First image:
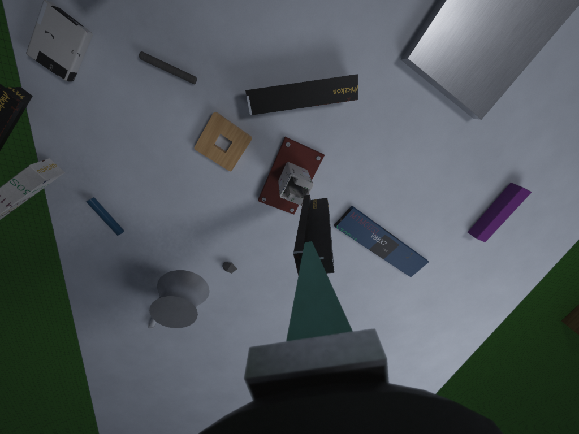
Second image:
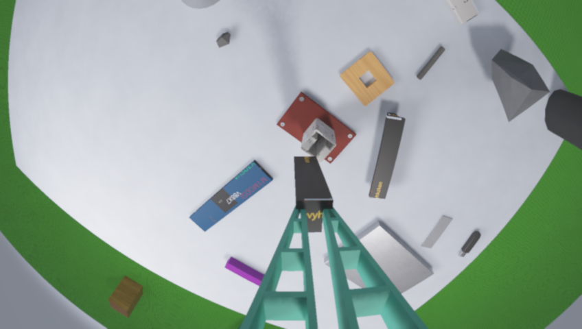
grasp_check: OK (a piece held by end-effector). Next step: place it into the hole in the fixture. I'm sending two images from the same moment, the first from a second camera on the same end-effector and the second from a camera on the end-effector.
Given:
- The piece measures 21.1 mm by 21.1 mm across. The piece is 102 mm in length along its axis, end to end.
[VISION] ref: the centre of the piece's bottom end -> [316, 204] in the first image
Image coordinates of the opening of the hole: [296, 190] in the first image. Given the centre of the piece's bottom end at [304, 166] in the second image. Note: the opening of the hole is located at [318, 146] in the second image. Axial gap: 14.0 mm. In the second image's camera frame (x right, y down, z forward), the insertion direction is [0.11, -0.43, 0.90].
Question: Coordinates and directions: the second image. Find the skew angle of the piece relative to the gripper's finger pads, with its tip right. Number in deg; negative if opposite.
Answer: 0.0
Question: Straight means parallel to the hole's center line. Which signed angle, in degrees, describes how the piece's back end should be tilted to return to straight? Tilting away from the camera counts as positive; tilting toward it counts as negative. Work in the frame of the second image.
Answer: +10.0°
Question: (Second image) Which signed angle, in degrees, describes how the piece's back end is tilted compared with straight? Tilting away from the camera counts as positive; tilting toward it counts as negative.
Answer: -10.0°
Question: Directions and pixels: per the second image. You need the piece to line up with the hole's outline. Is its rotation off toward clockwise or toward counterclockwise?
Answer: It's off toward counterclockwise.
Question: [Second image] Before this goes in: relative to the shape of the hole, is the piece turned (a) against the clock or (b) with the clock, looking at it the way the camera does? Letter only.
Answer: a
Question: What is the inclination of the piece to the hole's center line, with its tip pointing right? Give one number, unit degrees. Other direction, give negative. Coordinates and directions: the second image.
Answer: -5.9
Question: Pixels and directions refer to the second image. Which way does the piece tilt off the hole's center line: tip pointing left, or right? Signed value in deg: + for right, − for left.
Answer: -5.9
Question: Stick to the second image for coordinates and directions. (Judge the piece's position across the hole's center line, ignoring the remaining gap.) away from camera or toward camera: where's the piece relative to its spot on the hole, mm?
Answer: away from camera, 17 mm
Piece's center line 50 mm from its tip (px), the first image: [316, 227]
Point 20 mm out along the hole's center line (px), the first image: [298, 199]
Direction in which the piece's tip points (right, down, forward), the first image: [0.11, -0.40, 0.91]
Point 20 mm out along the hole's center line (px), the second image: [318, 154]
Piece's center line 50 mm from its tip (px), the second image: [308, 185]
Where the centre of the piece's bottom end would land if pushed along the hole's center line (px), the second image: [305, 160]
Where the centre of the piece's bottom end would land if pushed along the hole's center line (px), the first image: [314, 198]
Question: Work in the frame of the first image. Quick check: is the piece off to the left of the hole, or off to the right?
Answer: It's off to the right.
